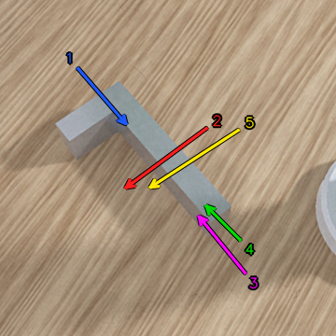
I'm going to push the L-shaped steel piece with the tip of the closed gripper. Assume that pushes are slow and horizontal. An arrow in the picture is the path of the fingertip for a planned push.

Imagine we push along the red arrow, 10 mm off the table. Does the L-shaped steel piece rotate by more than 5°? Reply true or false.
true
